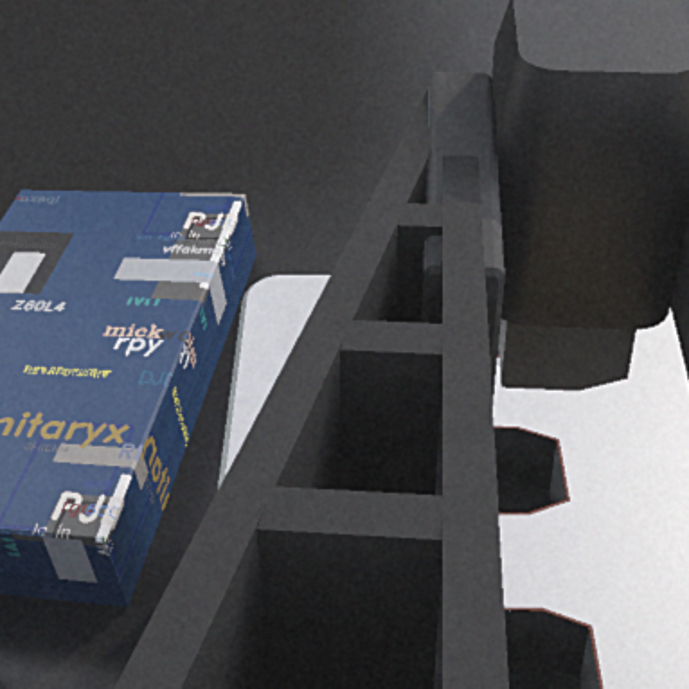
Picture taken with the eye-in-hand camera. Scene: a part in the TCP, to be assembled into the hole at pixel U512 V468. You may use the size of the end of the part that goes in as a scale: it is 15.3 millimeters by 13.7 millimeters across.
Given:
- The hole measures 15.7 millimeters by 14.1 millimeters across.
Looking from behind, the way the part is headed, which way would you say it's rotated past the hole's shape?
Clockwise.
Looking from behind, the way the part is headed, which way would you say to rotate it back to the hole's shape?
Counterclockwise.
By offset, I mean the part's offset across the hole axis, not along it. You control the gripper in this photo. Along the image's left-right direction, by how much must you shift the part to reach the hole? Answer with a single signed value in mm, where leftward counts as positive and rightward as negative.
+4.0 mm
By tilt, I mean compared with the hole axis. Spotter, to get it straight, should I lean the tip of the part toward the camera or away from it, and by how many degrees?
Away from the camera, 2°
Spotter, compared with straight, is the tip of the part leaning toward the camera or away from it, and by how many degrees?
Toward the camera, 2°
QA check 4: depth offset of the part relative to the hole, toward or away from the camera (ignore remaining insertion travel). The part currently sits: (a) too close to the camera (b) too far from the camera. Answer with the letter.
a
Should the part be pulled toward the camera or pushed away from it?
pushed
